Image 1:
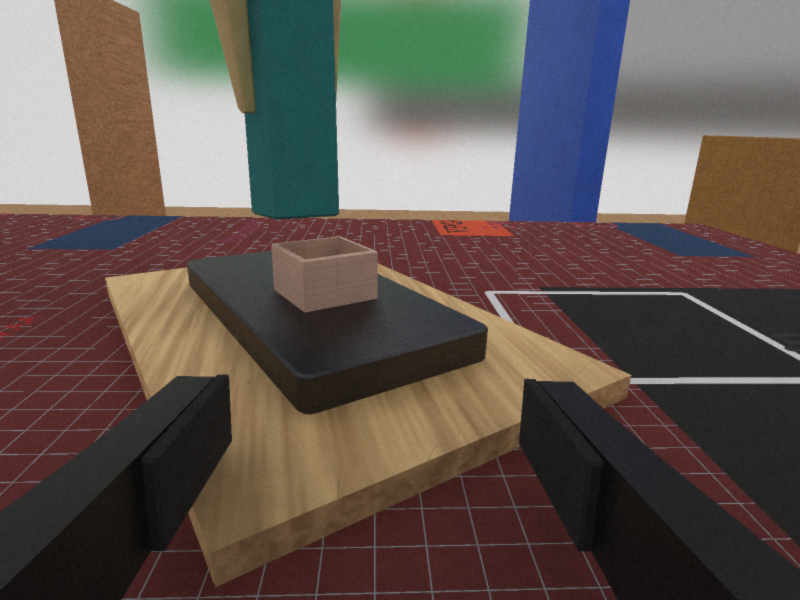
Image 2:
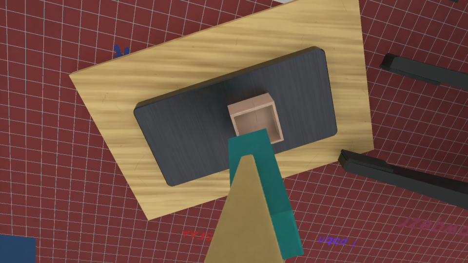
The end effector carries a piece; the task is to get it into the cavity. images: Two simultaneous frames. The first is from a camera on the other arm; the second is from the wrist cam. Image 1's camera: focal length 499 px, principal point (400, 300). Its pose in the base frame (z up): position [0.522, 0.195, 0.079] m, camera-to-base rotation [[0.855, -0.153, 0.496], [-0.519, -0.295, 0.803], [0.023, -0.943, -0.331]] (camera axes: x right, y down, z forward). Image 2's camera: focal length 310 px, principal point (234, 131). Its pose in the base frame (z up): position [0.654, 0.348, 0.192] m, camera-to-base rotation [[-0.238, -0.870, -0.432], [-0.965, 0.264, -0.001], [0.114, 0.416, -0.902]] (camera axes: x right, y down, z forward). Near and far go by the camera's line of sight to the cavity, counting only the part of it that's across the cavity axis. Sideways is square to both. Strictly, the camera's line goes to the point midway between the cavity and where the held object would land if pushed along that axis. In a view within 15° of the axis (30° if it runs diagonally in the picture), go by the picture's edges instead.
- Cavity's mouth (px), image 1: (323, 247)
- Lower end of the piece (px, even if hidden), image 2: (251, 149)
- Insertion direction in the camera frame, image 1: [-0.02, 0.94, 0.33]
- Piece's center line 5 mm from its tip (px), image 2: (252, 154)
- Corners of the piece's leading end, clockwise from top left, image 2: (229, 139), (264, 129), (272, 159), (239, 168)

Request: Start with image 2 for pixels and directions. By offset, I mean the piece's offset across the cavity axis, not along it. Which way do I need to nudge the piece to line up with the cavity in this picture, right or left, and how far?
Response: Right, 7 mm
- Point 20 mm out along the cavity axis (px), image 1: (321, 180)
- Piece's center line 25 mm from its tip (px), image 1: (290, 128)
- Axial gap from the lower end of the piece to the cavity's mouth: 9 mm

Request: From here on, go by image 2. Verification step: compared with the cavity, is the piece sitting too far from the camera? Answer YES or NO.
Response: YES

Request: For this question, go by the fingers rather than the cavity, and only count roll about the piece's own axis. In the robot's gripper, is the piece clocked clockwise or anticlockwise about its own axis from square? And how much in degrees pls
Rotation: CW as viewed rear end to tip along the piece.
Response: 0.1° anticlockwise

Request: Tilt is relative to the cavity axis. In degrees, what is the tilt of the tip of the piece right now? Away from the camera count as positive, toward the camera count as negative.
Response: +1.7°
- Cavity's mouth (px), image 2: (257, 128)
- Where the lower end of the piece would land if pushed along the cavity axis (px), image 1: (296, 244)
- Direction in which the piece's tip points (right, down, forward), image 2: [-0.04, -0.42, 0.91]

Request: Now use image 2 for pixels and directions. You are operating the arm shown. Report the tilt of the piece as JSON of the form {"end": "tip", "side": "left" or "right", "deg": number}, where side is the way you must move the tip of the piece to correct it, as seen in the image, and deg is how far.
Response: {"end": "tip", "side": "left", "deg": 4.1}

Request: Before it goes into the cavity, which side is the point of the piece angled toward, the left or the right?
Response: It's angled toward the right.
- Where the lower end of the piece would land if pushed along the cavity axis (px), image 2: (249, 141)
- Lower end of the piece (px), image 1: (294, 215)

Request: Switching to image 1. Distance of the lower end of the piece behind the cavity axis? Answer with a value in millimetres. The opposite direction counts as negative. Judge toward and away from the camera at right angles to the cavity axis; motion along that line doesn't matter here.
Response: 4

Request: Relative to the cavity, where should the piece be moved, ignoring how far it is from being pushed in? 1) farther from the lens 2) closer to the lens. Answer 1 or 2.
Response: 2

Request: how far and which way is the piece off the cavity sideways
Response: 8 mm left

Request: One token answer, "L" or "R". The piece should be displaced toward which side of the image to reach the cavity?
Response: R

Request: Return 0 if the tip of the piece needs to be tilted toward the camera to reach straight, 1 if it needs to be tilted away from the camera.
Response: 1

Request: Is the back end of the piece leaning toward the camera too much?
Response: No
